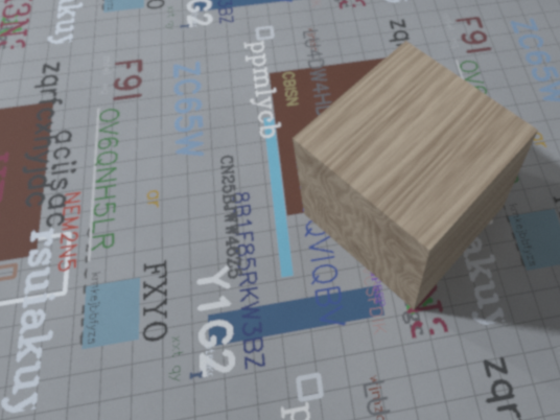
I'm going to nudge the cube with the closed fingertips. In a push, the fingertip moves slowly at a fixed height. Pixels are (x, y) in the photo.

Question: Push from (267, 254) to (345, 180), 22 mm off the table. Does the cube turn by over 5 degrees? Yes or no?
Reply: Yes
